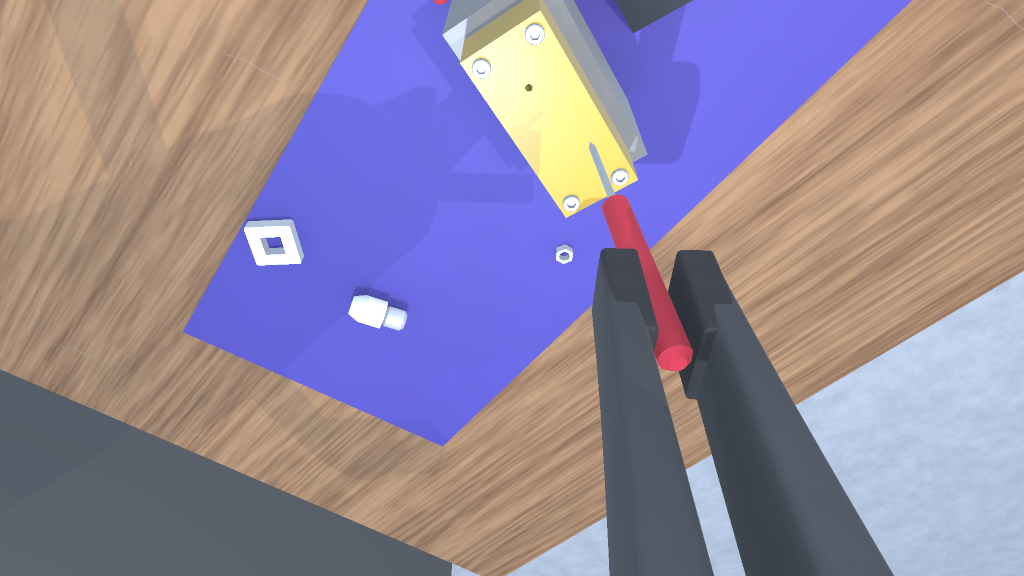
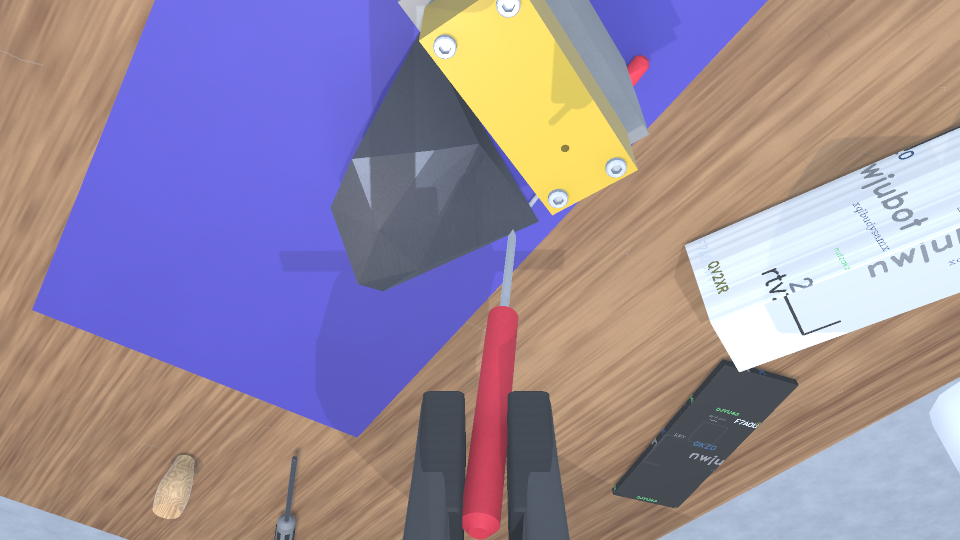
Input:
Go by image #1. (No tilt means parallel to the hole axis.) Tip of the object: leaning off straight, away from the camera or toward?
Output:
Toward

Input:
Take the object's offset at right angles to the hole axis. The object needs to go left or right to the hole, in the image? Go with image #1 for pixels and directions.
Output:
Left

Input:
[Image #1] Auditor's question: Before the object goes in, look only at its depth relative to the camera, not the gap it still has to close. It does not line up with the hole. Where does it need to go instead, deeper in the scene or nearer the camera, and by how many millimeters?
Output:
Nearer the camera, 3.7 mm

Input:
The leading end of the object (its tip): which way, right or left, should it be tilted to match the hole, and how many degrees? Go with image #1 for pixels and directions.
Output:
Right, 5°

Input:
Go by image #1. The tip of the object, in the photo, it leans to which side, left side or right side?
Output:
left

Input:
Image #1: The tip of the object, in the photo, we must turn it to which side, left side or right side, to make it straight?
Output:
right
